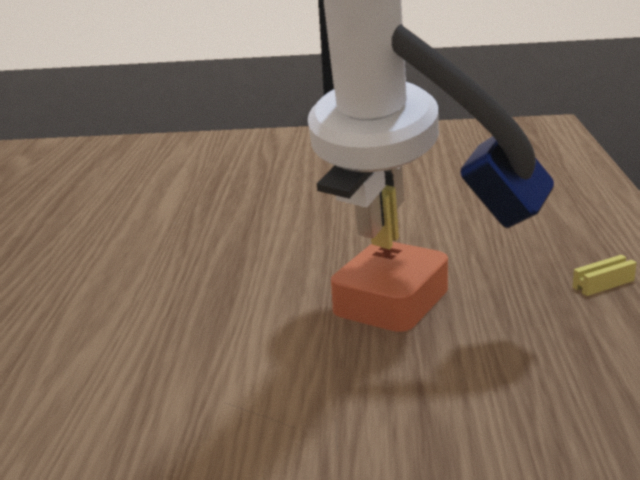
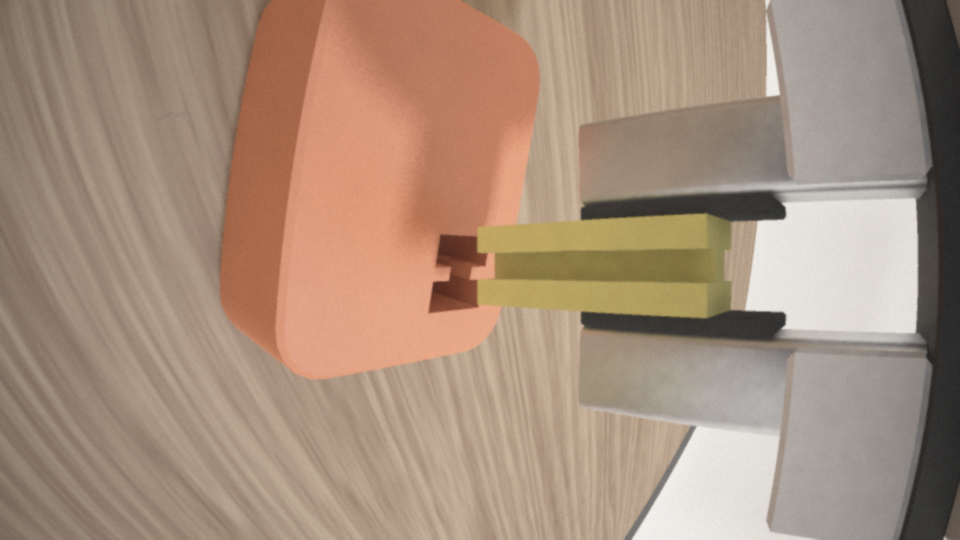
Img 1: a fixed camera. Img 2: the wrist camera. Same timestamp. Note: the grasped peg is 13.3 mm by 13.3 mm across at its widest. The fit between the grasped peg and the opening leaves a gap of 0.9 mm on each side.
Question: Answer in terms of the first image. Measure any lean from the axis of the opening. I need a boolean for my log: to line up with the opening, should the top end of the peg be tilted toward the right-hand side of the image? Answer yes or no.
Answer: yes

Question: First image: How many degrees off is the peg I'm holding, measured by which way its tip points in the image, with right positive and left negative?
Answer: 3°

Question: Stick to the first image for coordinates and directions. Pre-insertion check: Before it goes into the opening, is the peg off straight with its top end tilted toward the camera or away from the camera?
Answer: Its top end is tilted 13° toward the camera.

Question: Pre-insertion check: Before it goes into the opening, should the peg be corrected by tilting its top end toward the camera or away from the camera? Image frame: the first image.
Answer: Its top end should be tilted 13° away from the camera.

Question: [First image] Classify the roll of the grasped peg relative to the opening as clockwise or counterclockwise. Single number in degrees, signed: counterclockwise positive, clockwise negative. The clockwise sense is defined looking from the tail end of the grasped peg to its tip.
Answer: 0

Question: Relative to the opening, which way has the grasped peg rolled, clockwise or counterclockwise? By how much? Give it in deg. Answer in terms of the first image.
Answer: 0°

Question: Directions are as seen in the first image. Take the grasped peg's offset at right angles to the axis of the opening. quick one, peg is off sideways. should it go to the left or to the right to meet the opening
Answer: to the right

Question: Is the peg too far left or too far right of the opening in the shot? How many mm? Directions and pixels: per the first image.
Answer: Left, 0.9 mm

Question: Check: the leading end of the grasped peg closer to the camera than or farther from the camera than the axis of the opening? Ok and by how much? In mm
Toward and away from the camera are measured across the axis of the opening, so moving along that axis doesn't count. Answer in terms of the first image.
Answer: closer, 4.0 mm

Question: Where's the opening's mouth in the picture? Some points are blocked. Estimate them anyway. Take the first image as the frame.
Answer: (386, 252)

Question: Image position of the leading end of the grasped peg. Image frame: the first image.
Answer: (385, 241)

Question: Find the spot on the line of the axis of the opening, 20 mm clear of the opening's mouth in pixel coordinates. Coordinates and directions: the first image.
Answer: (386, 225)

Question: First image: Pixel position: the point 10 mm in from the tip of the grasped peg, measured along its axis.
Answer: (384, 228)

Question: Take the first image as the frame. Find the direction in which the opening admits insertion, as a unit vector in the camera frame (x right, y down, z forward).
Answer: [0.06, 0.90, 0.43]

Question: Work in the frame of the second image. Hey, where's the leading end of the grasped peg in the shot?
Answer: (502, 265)

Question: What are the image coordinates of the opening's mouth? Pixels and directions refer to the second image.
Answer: (460, 273)

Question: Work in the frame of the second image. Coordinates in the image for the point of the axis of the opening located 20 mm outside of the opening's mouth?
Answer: (545, 299)

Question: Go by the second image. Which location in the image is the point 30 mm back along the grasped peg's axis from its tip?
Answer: (657, 265)

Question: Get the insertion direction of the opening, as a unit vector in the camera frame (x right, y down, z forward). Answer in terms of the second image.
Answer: [-0.77, -0.22, 0.60]

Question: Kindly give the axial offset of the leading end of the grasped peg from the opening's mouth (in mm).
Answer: 10.4 mm

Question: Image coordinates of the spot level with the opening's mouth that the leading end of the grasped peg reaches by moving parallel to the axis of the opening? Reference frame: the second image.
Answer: (460, 254)

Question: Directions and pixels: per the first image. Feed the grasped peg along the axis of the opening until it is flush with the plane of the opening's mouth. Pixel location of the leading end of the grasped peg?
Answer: (385, 255)
